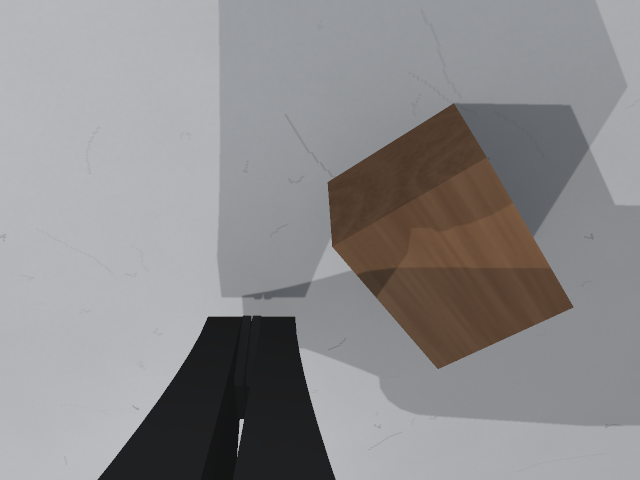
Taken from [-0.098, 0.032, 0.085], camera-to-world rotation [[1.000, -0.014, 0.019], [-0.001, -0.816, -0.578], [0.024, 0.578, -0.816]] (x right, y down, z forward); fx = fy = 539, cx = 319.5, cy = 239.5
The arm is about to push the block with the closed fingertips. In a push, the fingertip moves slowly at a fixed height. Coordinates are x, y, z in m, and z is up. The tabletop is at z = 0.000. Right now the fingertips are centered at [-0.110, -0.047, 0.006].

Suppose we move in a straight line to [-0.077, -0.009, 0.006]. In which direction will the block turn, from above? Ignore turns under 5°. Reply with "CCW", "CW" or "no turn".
CW

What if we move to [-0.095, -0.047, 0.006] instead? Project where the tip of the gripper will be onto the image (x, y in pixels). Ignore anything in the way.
[325, 331]
